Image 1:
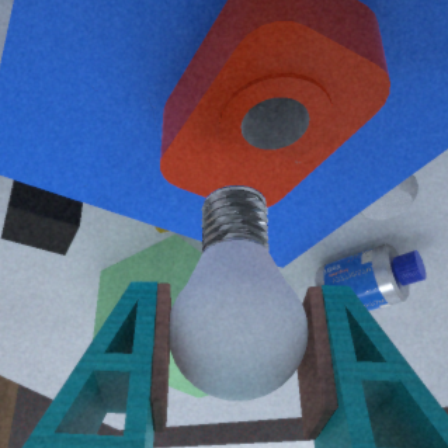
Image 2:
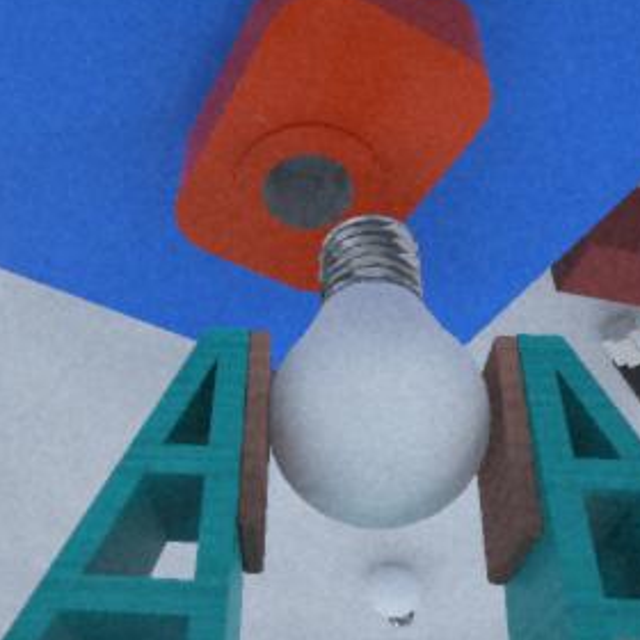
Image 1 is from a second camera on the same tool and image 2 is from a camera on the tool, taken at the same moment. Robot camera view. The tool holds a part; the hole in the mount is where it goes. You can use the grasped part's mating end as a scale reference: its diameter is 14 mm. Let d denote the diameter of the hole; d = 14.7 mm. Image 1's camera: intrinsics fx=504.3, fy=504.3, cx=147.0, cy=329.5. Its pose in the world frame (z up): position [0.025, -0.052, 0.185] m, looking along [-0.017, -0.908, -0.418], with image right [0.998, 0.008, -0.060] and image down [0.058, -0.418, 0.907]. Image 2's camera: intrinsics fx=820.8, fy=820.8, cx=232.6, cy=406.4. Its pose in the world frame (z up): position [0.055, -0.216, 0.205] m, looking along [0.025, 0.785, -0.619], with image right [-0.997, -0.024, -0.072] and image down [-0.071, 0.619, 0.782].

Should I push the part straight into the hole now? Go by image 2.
No. Move the part 9 mm to the left and 4 mm away from the viewer. Then slide it straight in.
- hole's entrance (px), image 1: [274, 125]
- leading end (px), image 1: [234, 205]
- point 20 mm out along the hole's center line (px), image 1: [279, 196]
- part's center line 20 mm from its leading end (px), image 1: [235, 285]
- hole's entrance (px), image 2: [307, 193]
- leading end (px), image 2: [368, 250]
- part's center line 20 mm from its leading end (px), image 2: [373, 355]
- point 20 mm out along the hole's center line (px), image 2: [305, 278]
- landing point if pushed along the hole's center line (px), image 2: [364, 170]
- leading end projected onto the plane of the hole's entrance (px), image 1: [233, 140]
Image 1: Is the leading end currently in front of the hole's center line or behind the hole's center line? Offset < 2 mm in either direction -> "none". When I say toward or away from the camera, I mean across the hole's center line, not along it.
behind
